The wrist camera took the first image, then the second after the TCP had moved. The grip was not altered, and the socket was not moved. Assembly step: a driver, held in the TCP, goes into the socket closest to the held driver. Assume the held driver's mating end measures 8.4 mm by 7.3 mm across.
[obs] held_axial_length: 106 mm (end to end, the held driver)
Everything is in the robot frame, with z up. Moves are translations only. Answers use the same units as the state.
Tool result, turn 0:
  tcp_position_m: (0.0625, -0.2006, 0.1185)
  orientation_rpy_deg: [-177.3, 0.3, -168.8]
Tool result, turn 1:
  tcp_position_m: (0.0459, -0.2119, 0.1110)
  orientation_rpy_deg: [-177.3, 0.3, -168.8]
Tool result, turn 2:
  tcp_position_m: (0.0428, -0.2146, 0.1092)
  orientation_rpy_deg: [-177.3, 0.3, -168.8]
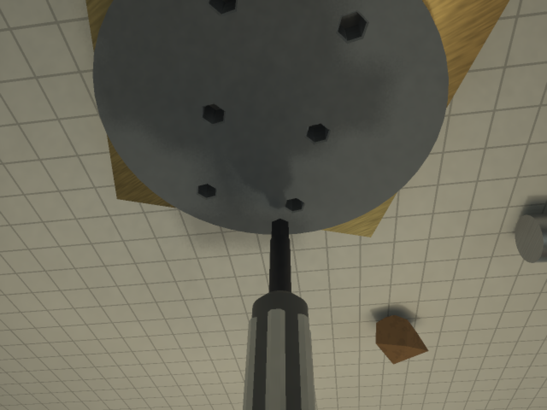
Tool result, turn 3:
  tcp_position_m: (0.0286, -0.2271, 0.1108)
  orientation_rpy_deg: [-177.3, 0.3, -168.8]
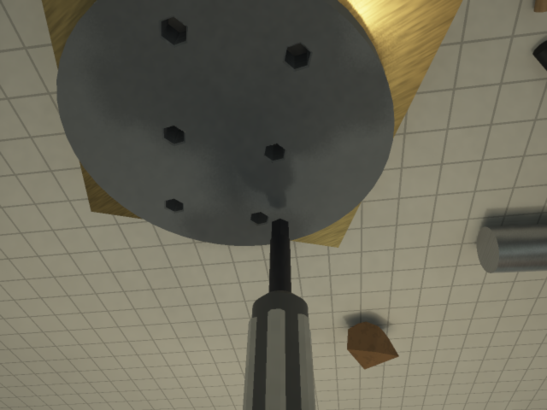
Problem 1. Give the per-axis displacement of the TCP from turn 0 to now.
(-0.0339, -0.0265, -0.0077)
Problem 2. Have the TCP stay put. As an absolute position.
(0.0286, -0.2271, 0.1108)
